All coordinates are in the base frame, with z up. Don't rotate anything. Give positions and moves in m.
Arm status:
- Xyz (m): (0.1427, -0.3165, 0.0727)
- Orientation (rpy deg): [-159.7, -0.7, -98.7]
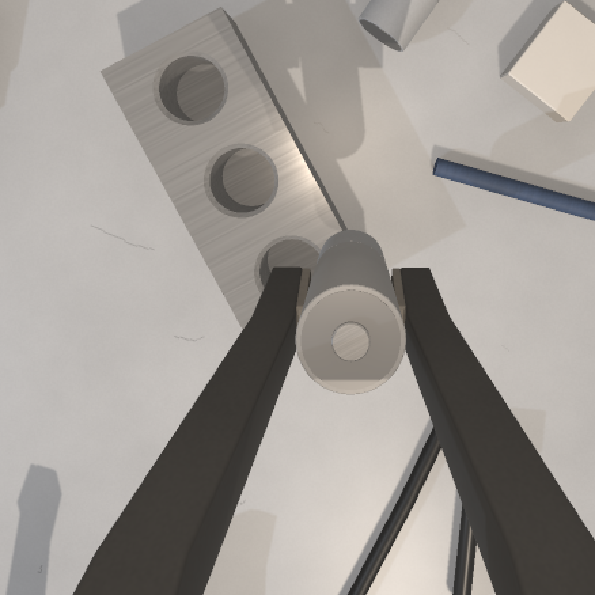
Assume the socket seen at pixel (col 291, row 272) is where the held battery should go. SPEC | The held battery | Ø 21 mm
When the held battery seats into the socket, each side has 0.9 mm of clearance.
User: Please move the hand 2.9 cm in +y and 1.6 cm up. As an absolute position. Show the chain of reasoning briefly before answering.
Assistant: Now at (0.1427, -0.3165, 0.0727)
Move by (0.0000, 0.0290, 0.0160)
x: 0.1427 + 0.0000 = 0.1427
y: -0.3165 + 0.0290 = -0.2875
z: 0.0727 + 0.0160 = 0.0887
=> (0.1427, -0.2875, 0.0887)
